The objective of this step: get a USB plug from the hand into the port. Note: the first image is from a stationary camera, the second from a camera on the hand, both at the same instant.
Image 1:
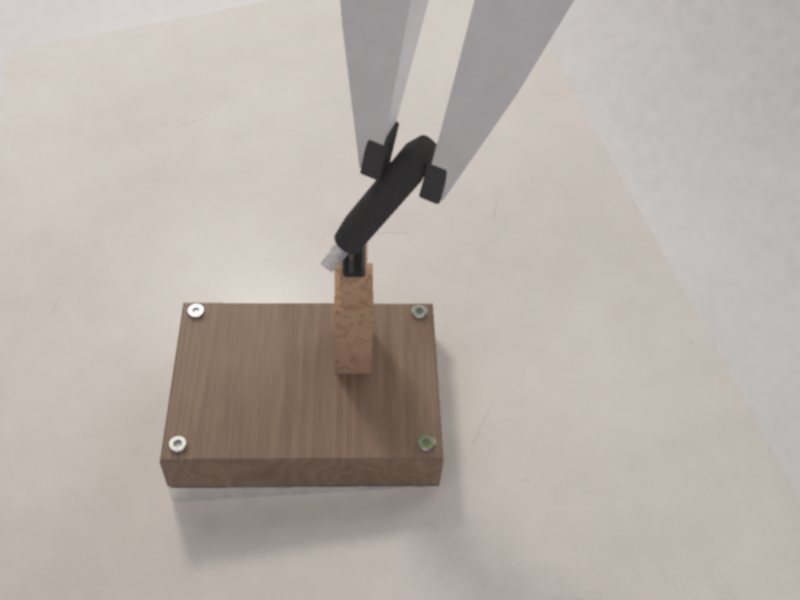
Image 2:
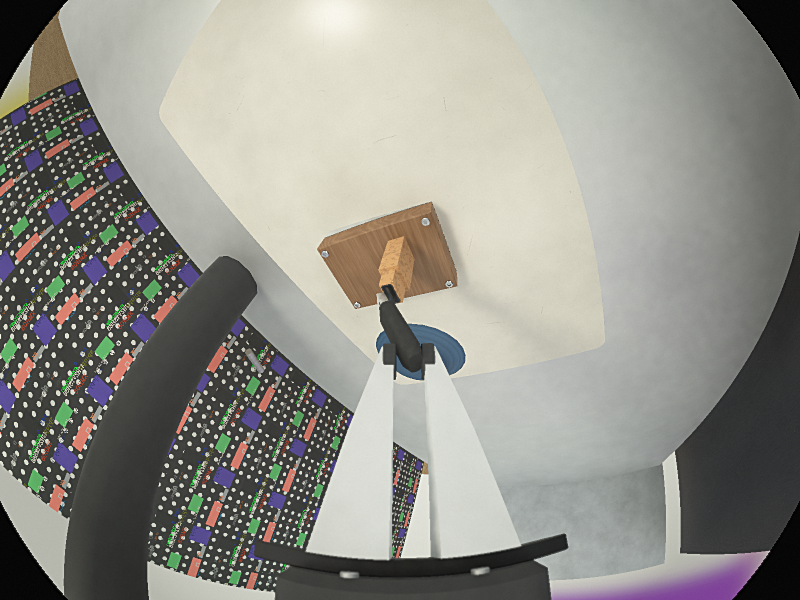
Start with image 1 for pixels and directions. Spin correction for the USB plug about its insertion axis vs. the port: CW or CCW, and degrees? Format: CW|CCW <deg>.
CCW 22.1

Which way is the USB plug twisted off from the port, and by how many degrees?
Clockwise, 22.1°

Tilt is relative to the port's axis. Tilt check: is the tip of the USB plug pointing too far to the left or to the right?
left

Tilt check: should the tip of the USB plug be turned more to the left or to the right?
right

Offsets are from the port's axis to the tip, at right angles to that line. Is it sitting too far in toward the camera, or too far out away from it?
Too far in toward the camera

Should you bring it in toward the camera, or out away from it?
Out away from it

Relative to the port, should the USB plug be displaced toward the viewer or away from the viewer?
Away from the viewer

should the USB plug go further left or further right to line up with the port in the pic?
further right

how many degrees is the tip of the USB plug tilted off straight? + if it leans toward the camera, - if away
-2.6°
